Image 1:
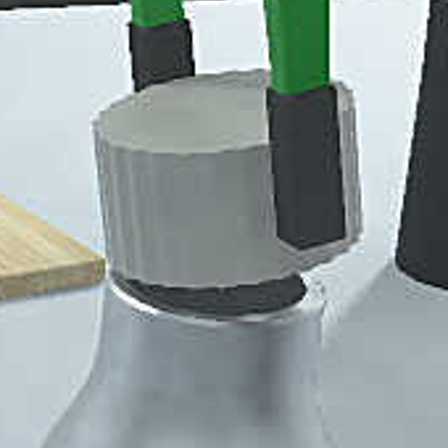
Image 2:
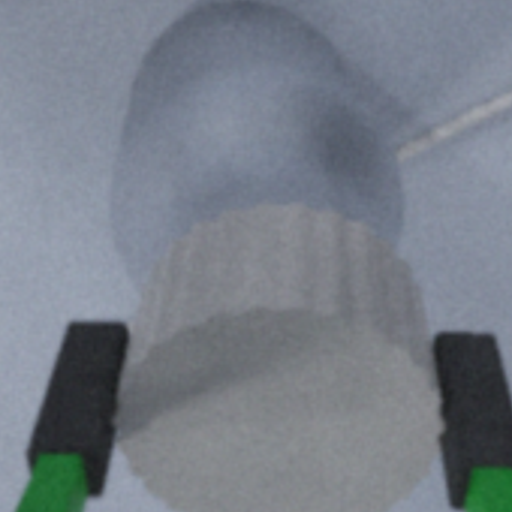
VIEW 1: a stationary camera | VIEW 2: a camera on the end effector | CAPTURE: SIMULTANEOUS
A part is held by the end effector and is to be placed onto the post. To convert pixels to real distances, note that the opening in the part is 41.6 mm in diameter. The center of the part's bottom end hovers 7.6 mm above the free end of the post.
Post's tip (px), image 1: (216, 280)
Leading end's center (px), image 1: (233, 241)
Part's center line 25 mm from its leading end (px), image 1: (222, 110)
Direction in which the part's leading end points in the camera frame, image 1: [0.16, 0.87, 0.47]
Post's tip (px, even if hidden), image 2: (276, 317)
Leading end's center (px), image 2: (281, 325)
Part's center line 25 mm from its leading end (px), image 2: (278, 436)
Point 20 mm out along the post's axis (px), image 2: (287, 379)
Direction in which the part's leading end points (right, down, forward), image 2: [0.03, -0.63, 0.77]
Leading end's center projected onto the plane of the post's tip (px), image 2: (277, 304)
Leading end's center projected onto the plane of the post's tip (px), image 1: (228, 279)

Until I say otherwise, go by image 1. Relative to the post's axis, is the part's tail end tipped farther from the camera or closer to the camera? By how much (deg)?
0°

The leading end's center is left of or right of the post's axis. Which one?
Right

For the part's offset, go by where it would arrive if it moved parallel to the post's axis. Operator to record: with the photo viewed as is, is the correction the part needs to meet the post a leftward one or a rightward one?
Leftward

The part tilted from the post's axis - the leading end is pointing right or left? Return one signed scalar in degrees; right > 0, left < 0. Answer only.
+11

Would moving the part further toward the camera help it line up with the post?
Yes

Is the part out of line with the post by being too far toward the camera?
No

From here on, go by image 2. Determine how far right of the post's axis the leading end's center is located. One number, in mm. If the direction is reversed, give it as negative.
+0.6
